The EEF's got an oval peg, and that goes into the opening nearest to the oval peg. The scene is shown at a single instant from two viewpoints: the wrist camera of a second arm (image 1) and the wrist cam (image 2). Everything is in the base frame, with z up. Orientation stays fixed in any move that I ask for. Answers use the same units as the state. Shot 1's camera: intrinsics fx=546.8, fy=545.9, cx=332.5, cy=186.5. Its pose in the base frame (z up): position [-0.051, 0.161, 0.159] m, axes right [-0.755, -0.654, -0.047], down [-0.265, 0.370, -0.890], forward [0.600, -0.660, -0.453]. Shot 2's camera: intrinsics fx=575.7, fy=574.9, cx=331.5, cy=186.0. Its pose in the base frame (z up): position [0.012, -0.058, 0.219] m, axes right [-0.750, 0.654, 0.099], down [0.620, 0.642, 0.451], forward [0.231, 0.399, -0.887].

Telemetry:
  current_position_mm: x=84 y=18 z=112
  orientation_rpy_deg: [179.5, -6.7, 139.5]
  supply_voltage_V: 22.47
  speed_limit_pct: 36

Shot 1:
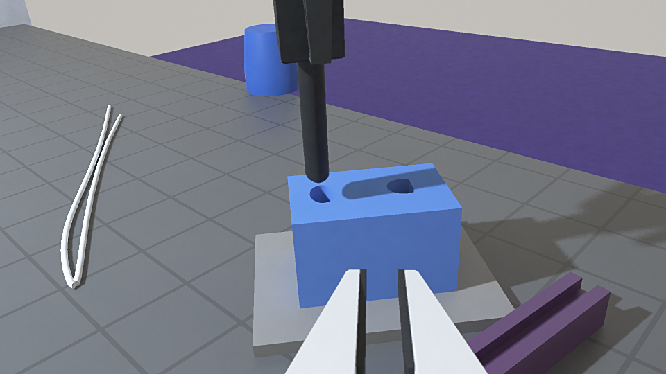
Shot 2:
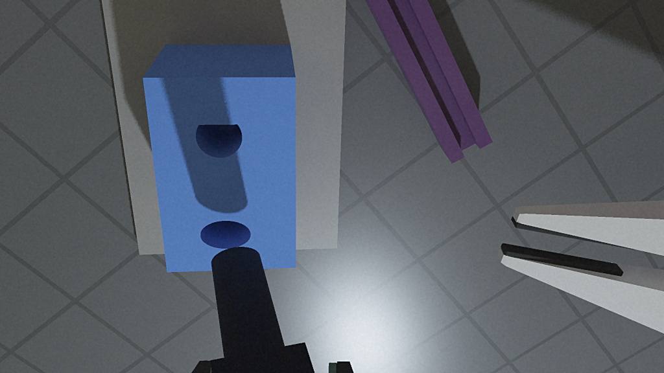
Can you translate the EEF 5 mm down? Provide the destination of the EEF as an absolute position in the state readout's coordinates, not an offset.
x=84 y=18 z=107
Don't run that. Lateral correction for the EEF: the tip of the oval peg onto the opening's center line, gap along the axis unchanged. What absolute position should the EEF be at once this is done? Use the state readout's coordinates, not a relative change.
x=86 y=14 z=112
